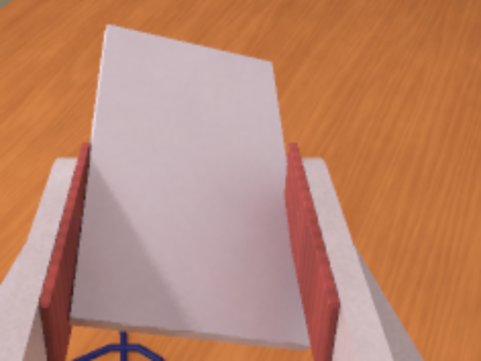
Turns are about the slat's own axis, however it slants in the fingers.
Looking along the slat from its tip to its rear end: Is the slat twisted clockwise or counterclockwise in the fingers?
Counterclockwise
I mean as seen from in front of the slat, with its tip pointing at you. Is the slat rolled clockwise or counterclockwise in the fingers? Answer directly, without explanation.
Counterclockwise
